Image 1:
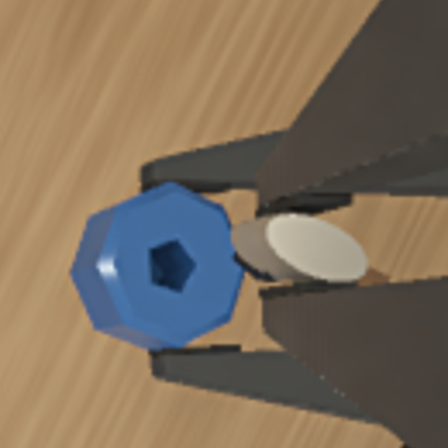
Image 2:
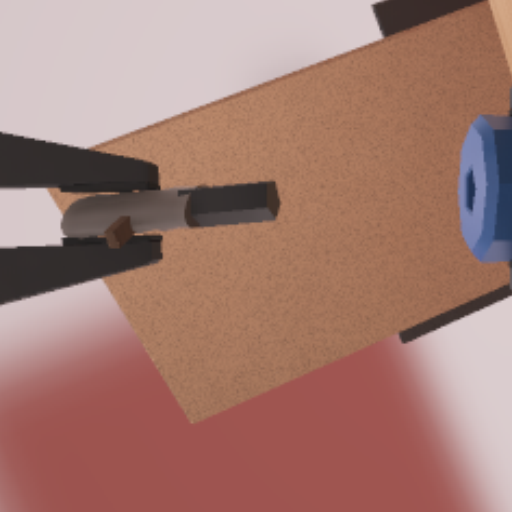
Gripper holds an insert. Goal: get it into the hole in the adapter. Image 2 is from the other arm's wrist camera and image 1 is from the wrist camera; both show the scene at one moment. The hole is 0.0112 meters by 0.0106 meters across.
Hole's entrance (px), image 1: (172,265)
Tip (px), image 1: (259,252)
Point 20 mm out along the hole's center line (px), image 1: (215,254)
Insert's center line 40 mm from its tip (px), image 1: (308,248)
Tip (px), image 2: (273,198)
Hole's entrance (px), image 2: (469,190)
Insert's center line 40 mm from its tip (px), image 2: (103,214)
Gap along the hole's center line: 44.7 mm
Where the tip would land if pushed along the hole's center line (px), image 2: (465,201)
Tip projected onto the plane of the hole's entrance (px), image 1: (154,277)
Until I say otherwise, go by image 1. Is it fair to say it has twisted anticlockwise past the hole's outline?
No
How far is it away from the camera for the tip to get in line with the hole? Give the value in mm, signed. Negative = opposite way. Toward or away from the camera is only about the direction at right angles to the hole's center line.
4.6
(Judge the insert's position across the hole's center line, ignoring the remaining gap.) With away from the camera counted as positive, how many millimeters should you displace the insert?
4.6 mm
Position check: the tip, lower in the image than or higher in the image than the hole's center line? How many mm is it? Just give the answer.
Lower, 1.5 mm
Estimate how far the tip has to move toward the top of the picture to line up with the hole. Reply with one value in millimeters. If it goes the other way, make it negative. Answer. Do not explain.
1.5
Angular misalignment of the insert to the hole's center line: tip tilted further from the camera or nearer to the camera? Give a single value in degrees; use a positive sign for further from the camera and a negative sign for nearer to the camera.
20
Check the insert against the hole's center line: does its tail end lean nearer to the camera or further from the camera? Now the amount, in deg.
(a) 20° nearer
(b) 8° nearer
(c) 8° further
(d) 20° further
a
